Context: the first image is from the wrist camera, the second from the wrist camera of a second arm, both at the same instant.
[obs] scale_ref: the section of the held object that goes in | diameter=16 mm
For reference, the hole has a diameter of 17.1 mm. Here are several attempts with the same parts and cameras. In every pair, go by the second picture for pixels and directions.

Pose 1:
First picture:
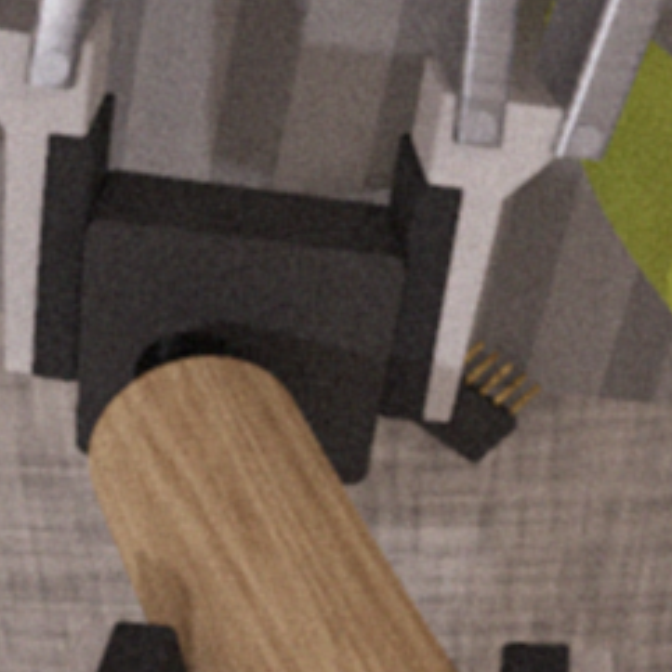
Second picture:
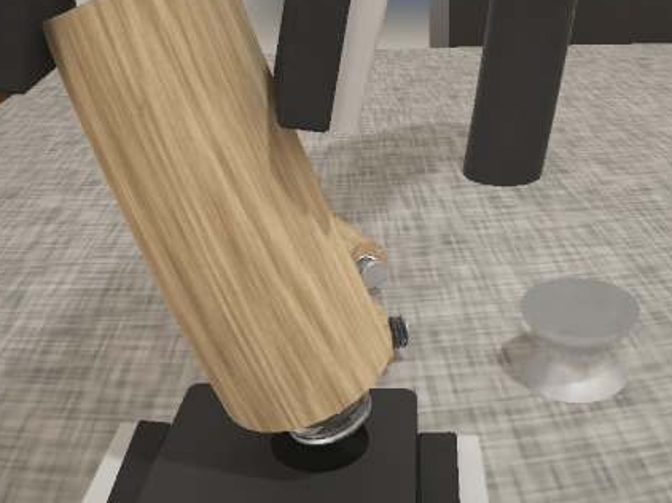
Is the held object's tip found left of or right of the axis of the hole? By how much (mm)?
2.4 mm right

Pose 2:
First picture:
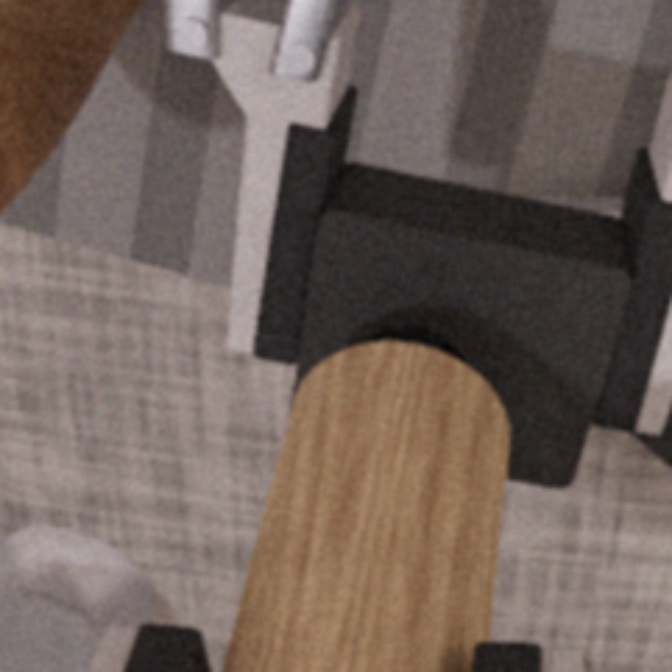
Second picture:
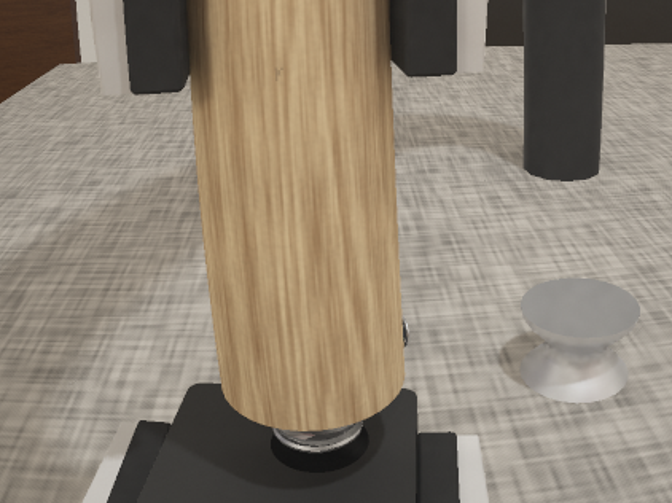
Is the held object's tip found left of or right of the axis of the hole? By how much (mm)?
0.0 mm
